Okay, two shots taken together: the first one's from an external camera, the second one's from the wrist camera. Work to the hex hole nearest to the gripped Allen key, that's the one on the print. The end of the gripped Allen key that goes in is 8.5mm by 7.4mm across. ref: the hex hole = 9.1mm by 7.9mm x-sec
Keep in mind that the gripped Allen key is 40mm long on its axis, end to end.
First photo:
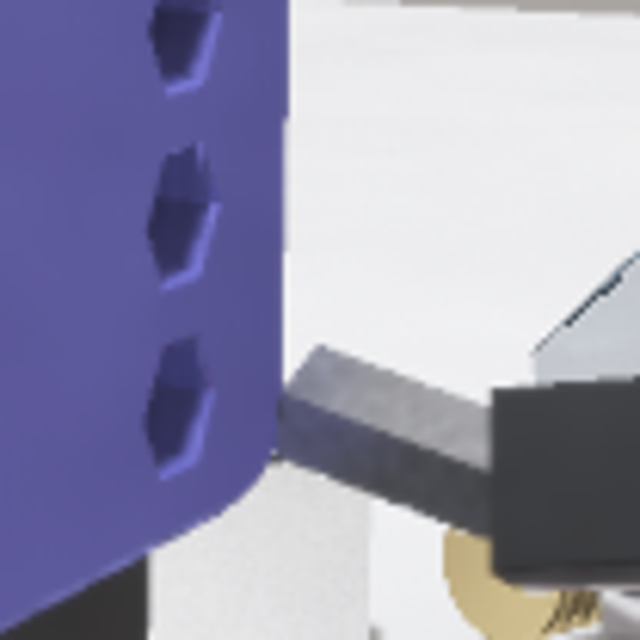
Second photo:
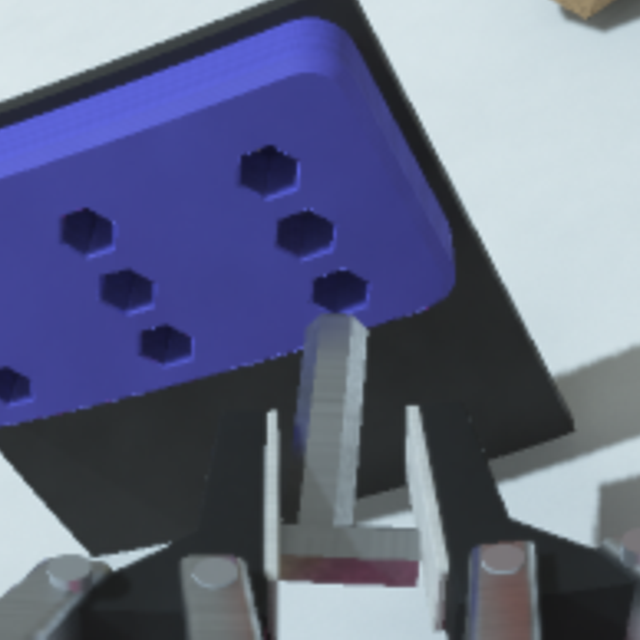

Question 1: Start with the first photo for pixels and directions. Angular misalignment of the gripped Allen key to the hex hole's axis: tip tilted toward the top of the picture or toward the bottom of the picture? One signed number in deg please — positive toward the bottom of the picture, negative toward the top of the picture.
-11
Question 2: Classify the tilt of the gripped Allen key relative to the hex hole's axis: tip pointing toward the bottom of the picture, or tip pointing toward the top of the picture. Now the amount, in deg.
11° up
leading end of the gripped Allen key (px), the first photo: (305, 404)
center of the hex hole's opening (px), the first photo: (180, 406)
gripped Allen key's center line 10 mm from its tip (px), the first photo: (442, 457)
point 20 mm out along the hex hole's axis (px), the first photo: (477, 448)
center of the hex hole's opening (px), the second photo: (340, 293)
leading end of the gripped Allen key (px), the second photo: (336, 326)
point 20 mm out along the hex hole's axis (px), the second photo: (338, 388)
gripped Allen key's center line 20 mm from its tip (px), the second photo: (325, 446)
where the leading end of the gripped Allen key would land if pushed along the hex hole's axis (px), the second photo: (337, 287)
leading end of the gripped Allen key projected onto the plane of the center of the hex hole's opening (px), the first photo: (181, 387)
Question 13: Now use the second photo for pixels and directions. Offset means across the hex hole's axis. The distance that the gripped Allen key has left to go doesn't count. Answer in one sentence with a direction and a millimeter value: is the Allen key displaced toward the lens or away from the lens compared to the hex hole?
It is displaced 1.2 mm toward the lens.
